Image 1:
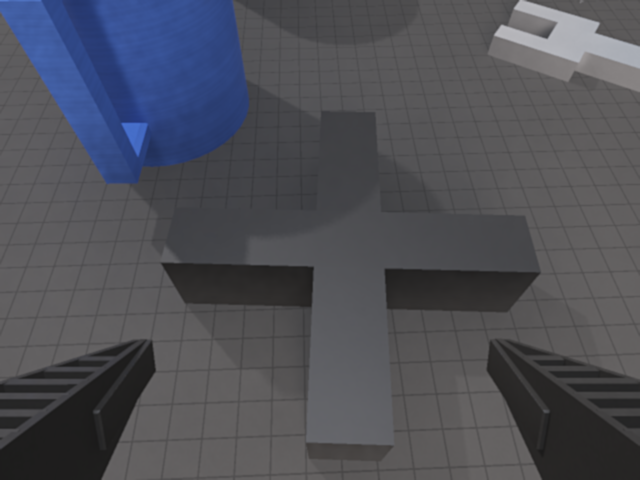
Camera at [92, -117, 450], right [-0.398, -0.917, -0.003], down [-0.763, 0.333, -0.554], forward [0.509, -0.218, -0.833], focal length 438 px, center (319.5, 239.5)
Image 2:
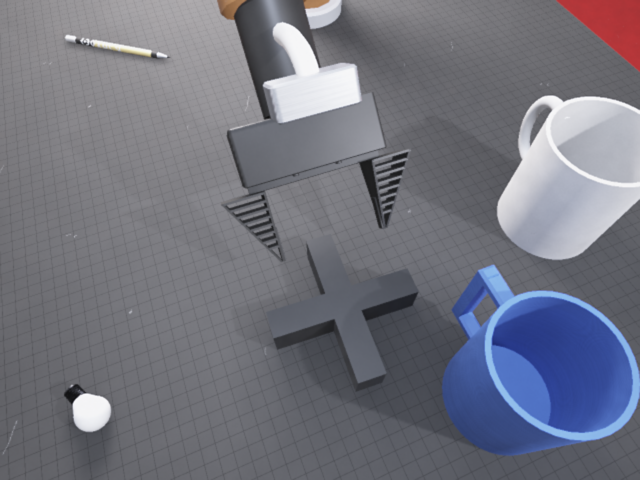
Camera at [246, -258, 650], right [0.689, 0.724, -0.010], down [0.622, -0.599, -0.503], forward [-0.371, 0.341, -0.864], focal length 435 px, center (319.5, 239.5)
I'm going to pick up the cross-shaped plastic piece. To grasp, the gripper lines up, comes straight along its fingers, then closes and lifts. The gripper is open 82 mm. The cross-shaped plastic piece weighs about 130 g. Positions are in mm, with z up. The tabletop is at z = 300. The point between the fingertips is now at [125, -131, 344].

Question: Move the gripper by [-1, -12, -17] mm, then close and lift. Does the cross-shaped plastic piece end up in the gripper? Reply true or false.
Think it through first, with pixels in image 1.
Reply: Open fingertips: [217, 363] and [506, 362]
Their height above the table: 27 mm
Way in: clear.
The fingers overlap it by 10 mm from their tips.
Width at the pads: 21 mm
Once gripped, the pads press on it head-on.
Weight: about 130 g
Center of mass: [346, 261]
The pads can hold that.
Answer: true
